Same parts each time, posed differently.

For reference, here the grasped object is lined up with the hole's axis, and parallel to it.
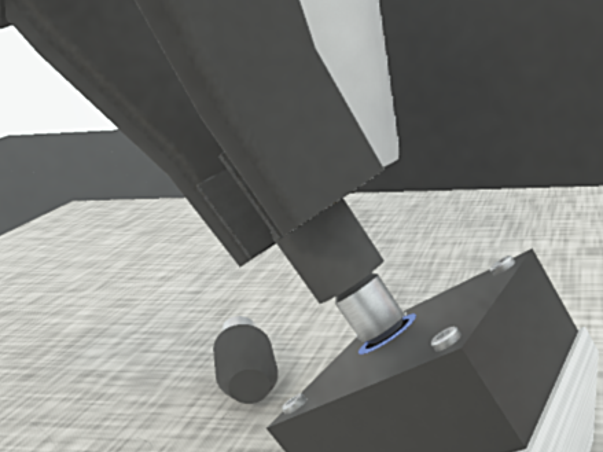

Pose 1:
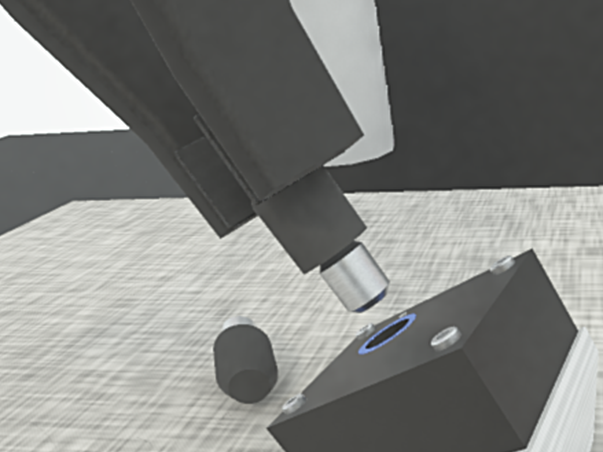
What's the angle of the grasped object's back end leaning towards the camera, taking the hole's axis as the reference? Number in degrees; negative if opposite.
+1.5
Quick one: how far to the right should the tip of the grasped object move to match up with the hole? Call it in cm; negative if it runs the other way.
-0.15
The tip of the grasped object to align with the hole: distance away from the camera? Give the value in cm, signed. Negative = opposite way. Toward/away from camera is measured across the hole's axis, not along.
-0.10

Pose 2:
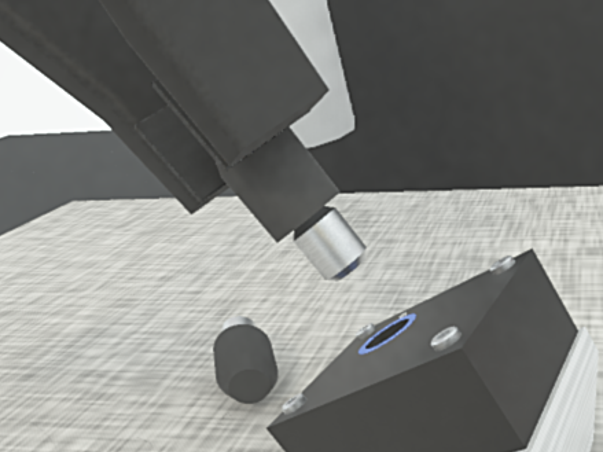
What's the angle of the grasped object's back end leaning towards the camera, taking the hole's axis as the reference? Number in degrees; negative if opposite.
+1.9
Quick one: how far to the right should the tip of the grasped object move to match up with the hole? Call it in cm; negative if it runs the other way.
-0.14
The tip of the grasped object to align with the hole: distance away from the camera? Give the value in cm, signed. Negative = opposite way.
-0.07

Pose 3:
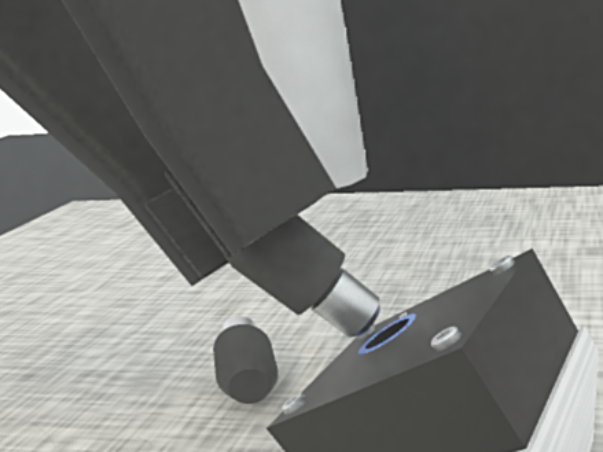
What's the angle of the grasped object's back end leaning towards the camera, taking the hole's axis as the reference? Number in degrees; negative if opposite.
+8.1
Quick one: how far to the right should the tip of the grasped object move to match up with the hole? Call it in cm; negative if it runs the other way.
+0.19
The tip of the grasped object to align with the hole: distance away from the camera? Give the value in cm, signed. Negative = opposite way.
-0.34

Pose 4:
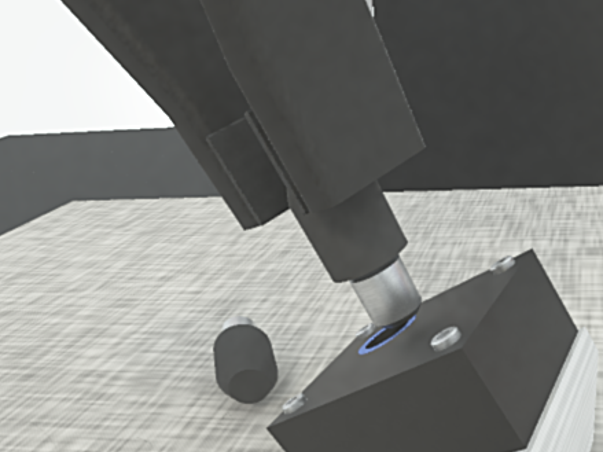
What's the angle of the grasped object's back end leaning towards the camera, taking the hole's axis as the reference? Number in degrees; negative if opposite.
+8.3
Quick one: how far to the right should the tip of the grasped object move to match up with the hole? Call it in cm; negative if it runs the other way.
-0.46
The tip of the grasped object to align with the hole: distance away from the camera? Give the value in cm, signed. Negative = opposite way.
+0.88

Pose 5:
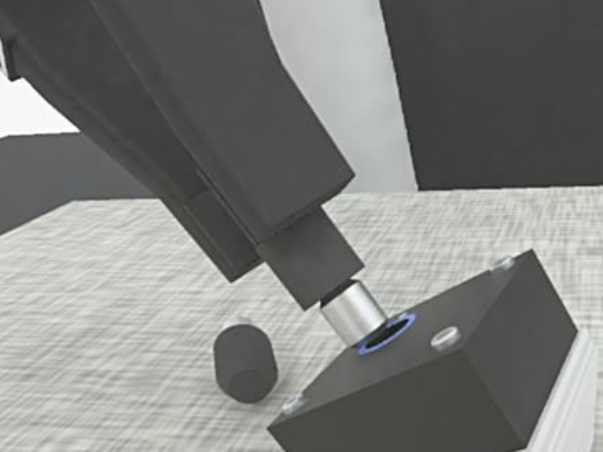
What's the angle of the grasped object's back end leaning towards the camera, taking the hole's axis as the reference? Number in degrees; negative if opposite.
-6.2
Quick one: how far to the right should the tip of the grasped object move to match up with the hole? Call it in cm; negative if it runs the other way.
+0.34
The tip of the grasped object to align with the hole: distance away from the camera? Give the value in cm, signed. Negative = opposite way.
-0.22

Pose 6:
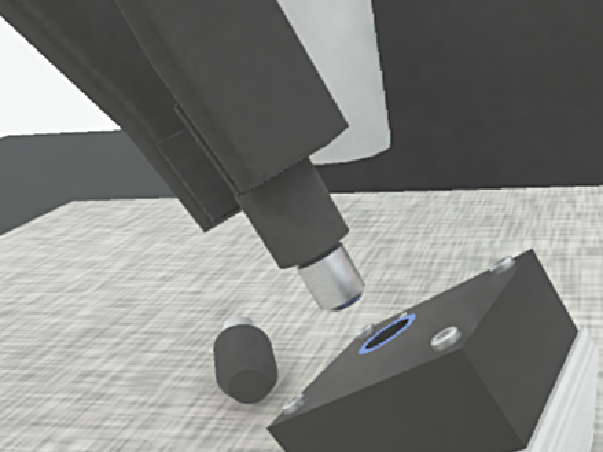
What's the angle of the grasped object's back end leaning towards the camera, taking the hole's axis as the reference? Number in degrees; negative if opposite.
+9.0
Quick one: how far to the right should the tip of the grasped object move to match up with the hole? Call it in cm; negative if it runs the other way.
+0.36
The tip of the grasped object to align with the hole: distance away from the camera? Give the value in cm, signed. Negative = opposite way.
-0.32

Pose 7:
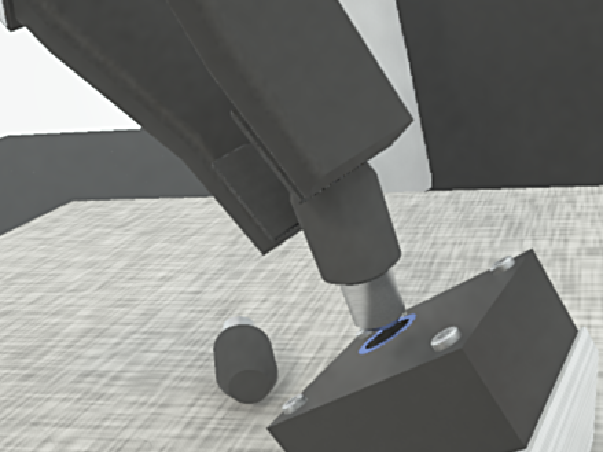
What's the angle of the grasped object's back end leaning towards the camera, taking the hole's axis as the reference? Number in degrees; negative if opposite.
+17.6
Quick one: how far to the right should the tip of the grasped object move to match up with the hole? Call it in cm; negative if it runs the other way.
-0.06
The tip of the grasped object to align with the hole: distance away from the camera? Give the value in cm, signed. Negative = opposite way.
+0.47
